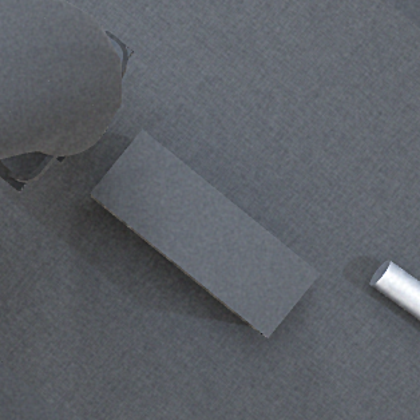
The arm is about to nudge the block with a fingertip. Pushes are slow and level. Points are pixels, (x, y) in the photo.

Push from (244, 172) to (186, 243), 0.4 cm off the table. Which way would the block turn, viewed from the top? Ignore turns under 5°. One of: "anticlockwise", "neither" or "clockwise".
neither
